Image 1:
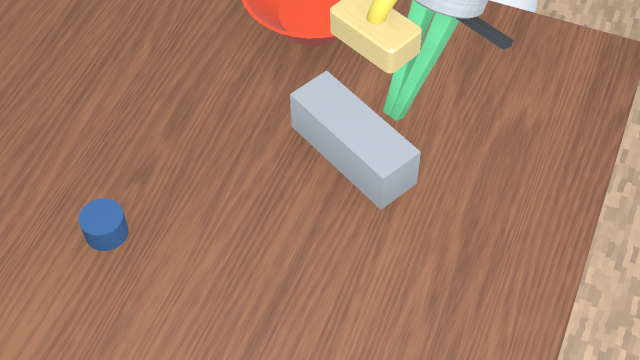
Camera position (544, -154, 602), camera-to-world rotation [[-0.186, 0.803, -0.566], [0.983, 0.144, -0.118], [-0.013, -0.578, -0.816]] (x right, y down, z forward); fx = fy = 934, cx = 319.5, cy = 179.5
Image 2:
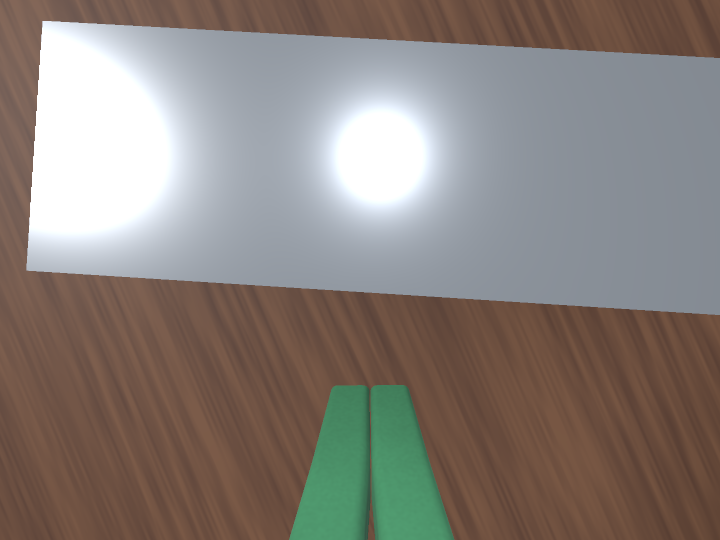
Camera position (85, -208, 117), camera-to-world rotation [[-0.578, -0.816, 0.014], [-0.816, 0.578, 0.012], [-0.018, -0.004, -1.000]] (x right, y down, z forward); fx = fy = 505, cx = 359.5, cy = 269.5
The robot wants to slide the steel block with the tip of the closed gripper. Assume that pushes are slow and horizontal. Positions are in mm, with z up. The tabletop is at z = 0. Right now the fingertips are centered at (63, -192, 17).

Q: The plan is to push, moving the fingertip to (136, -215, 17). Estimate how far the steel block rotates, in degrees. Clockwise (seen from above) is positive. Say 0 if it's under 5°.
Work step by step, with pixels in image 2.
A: The push goes from (370, 408) to (255, 45).
In image 2, it goes mostly up.
The center of mass is at (385, 189).
The push's line passes left of the center of mass.
Pushing up, left of the center of mass, turns it clockwise.
Answer: 44
